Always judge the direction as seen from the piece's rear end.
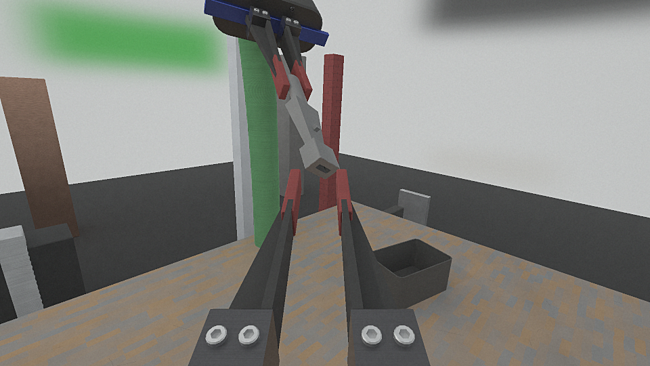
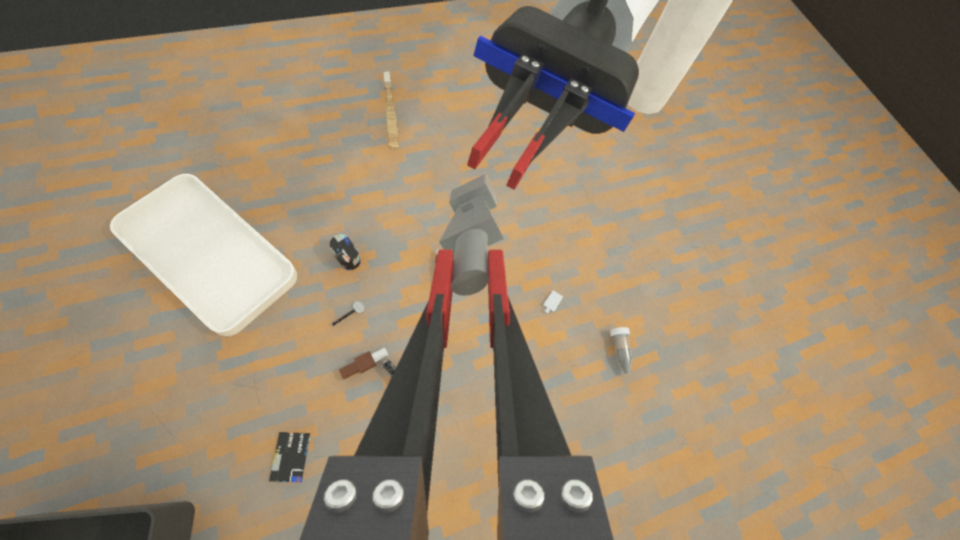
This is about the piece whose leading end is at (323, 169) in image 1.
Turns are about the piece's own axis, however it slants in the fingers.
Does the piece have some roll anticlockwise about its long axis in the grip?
yes
